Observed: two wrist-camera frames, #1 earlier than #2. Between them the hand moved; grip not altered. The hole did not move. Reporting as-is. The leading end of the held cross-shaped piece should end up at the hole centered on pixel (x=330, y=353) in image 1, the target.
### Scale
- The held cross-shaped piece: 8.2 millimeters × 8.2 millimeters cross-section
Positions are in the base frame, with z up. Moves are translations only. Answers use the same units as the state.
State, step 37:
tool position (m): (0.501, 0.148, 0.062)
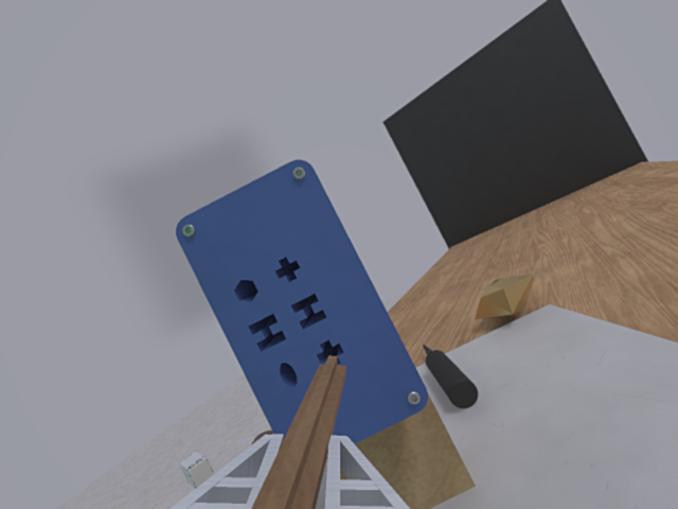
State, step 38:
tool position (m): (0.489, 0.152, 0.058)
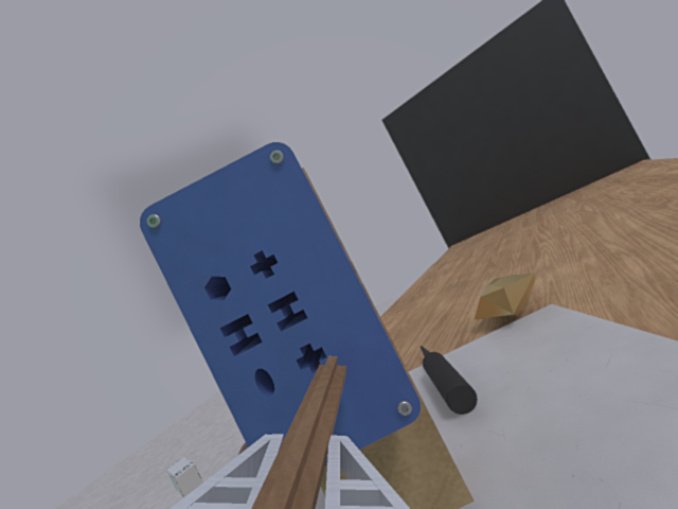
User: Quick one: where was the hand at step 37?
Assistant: (0.501, 0.148, 0.062)
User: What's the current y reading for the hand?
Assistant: 0.152 m
